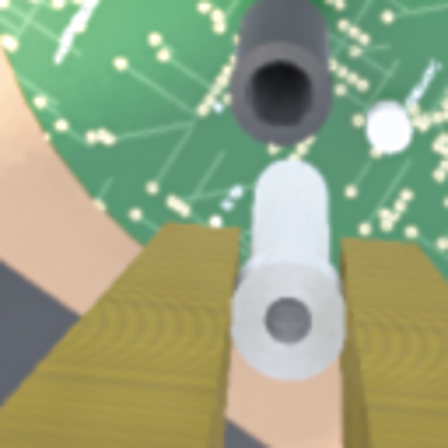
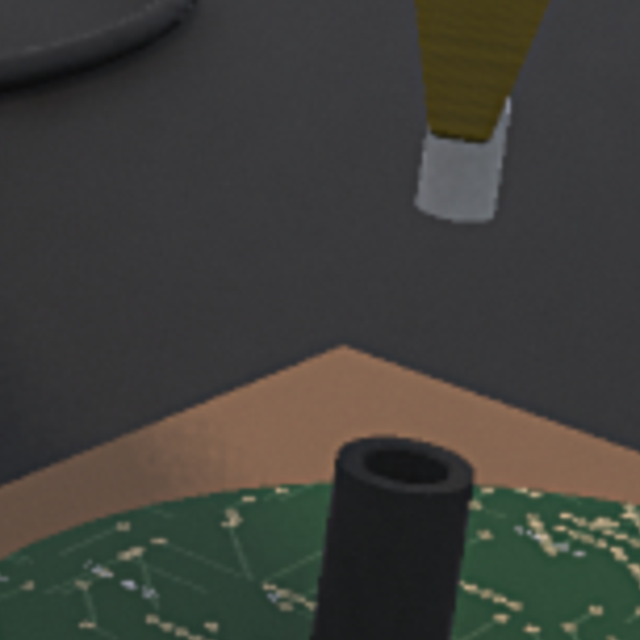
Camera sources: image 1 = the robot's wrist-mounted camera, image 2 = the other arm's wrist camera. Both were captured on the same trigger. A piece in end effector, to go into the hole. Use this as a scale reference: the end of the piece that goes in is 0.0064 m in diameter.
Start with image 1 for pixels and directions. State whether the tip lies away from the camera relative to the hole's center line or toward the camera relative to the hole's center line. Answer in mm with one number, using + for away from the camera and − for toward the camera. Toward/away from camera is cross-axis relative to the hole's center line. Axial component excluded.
-1

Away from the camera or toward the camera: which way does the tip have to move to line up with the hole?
Away

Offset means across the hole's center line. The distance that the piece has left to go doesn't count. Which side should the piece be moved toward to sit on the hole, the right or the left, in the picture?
left
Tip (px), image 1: [291, 195]
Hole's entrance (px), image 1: [280, 94]
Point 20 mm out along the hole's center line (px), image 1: [275, 188]
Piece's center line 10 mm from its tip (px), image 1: [289, 262]
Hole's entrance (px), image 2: [406, 464]
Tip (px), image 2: [455, 208]
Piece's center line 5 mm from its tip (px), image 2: [463, 149]
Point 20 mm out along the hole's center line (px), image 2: [439, 233]
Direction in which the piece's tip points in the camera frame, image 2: [-0.14, 0.98, 0.17]
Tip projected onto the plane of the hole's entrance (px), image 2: [416, 472]
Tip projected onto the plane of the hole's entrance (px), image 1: [293, 87]
